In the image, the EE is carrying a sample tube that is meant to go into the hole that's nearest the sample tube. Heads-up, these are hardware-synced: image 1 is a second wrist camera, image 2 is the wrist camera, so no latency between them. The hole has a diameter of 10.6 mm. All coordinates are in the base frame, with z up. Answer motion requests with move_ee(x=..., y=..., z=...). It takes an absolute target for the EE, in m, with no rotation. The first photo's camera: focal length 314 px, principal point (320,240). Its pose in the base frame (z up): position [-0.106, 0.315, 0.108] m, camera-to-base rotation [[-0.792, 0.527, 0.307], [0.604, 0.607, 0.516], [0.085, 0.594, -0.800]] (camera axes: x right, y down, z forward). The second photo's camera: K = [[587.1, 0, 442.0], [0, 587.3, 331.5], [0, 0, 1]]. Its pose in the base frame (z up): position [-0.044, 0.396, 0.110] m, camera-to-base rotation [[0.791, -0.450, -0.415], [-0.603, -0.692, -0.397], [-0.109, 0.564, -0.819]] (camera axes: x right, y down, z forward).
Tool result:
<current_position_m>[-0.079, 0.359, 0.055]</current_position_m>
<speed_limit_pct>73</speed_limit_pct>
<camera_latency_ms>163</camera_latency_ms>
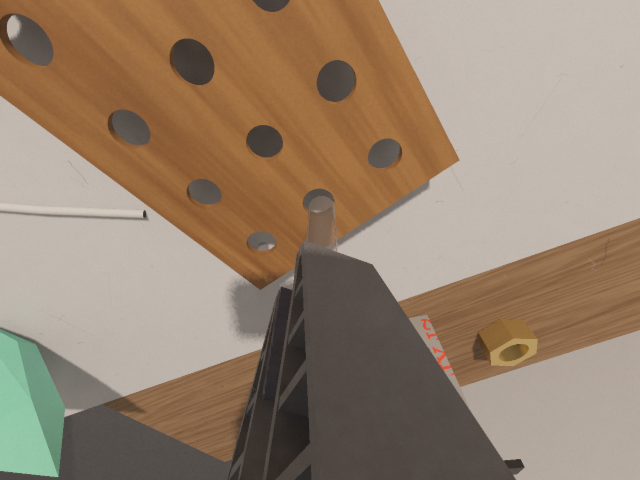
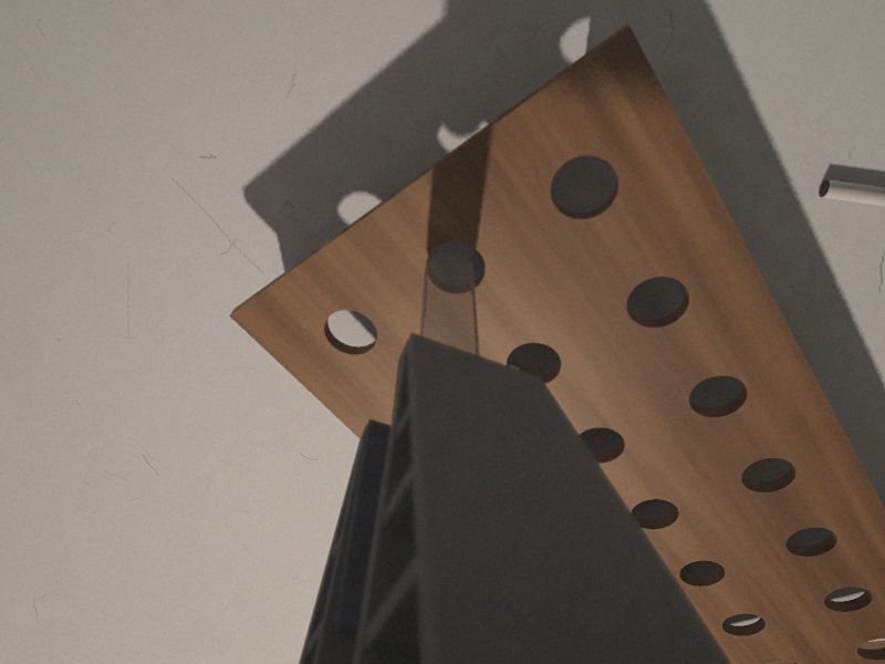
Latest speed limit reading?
73%
